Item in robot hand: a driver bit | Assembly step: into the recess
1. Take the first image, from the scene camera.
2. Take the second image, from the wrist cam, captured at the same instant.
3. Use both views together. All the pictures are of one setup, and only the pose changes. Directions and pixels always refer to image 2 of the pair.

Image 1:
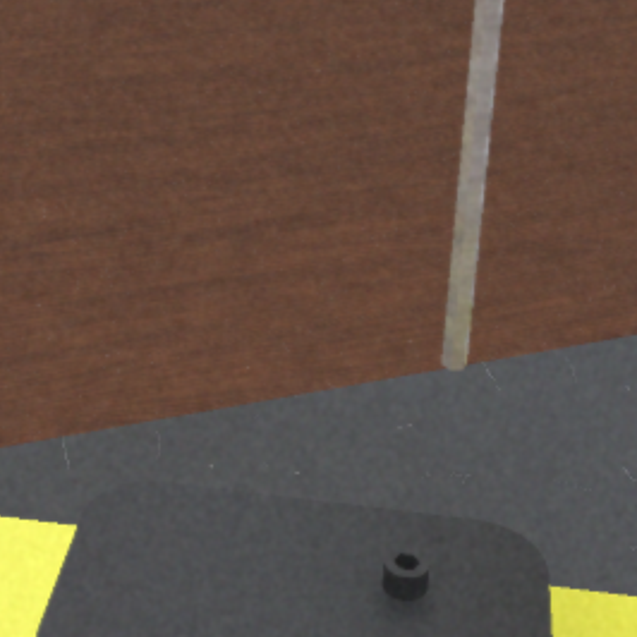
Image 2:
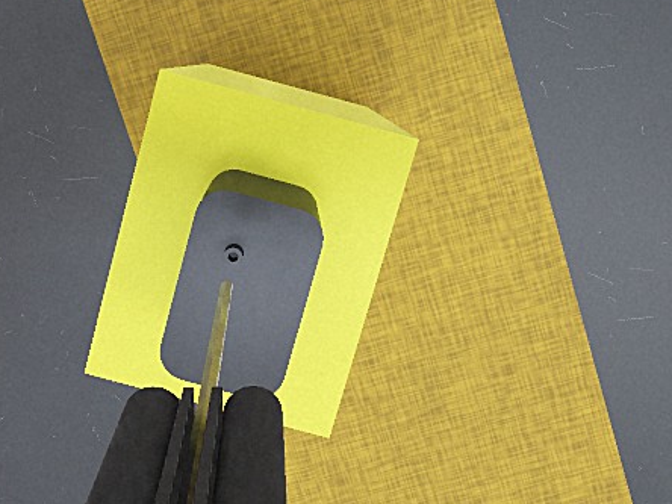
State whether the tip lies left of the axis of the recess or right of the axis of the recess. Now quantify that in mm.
0 mm
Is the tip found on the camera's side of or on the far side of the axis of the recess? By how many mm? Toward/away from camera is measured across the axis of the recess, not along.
camera's side, 4 mm
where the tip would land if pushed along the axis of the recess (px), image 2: [236, 246]

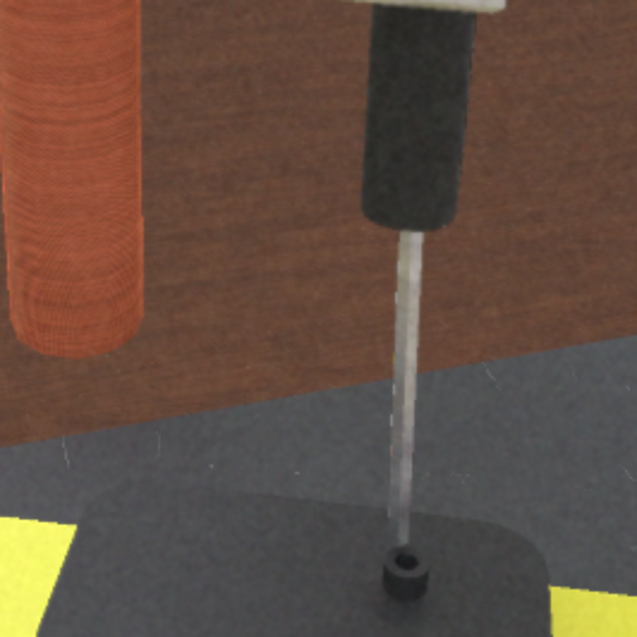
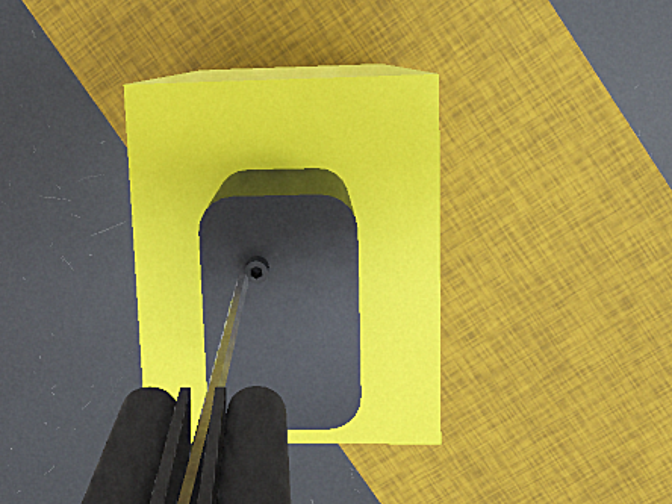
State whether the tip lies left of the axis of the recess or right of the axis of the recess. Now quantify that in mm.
left, 3 mm
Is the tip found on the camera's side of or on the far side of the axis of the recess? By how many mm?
far side, 2 mm
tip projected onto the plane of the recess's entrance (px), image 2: [243, 278]

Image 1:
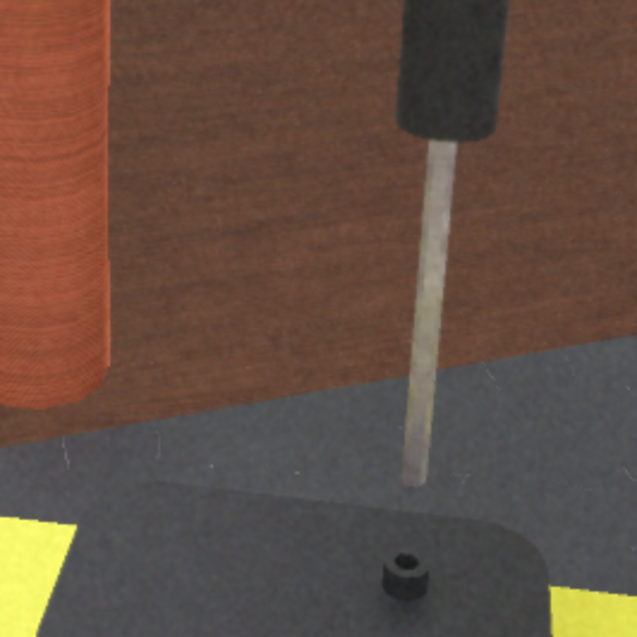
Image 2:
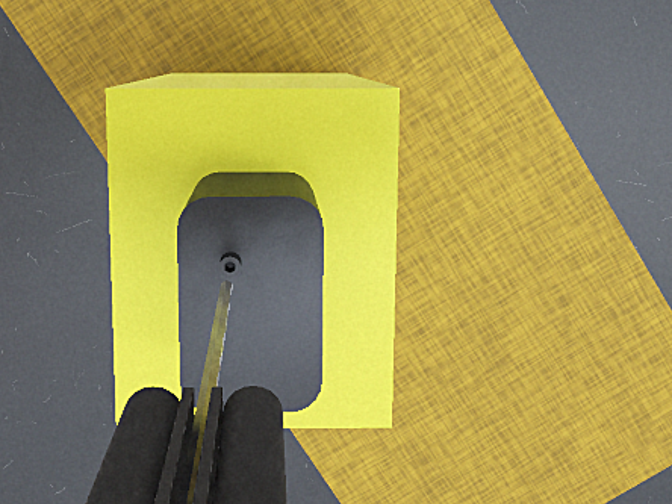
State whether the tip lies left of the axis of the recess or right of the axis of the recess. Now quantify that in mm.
0 mm
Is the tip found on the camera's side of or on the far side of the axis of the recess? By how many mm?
0 mm
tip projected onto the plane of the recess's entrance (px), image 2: [229, 267]

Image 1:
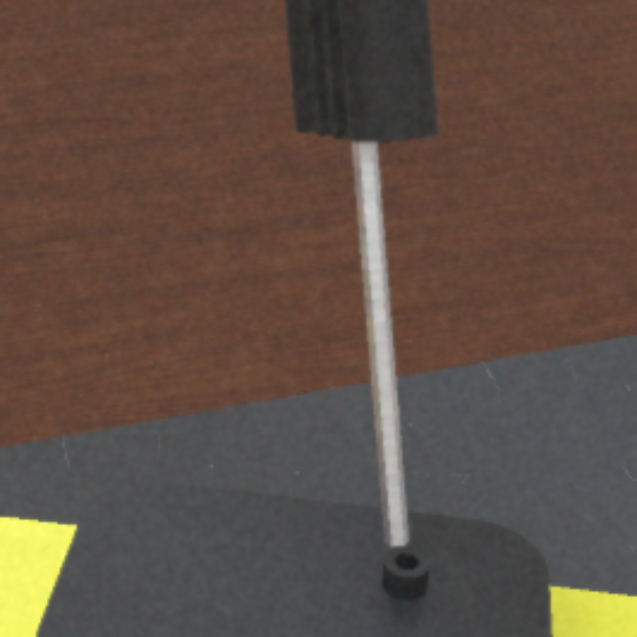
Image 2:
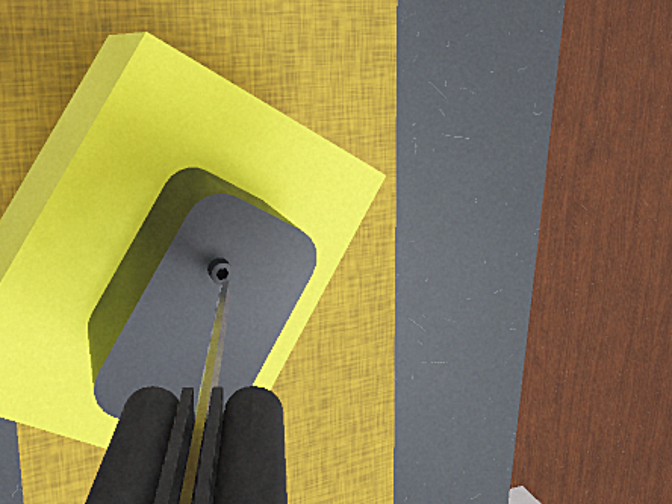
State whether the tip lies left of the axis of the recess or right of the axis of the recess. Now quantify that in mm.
0 mm
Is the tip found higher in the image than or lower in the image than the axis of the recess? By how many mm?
lower, 2 mm
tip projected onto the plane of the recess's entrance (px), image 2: [222, 280]

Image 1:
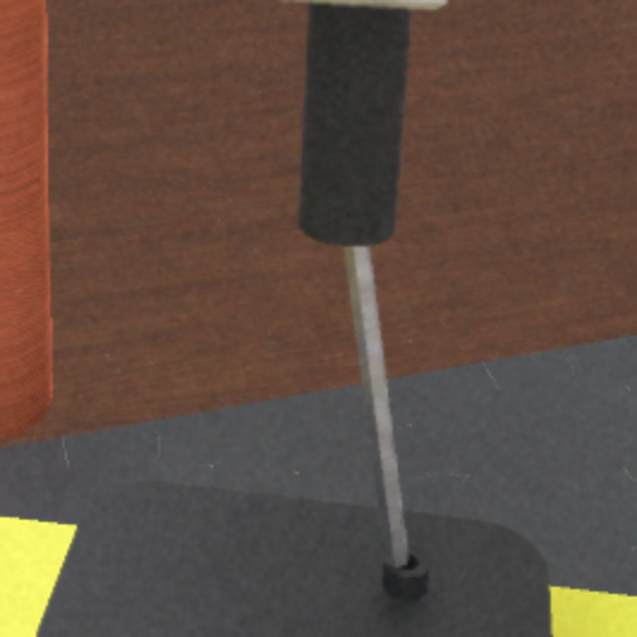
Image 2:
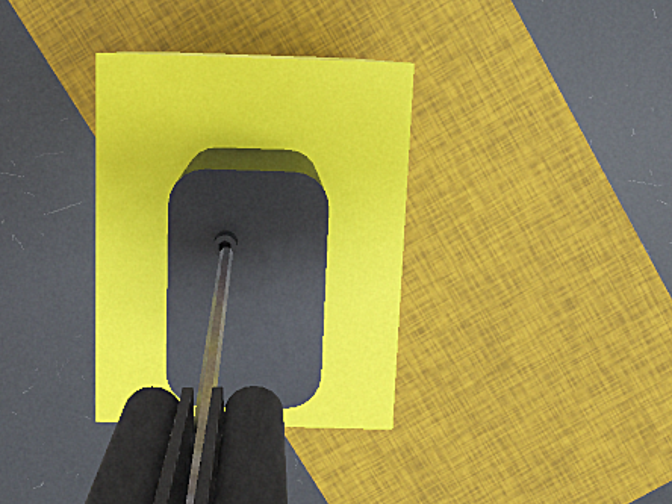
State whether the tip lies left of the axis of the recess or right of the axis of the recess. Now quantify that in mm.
right, 1 mm
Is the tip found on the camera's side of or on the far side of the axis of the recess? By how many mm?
far side, 1 mm
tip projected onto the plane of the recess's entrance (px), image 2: [226, 251]
